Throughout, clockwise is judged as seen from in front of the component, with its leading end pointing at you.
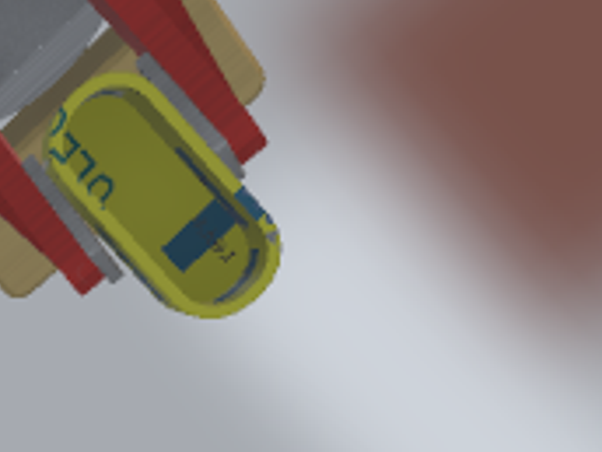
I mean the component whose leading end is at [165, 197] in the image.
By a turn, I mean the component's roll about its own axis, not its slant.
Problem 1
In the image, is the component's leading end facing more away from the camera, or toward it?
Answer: toward
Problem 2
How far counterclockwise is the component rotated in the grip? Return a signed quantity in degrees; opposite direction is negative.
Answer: 3.9
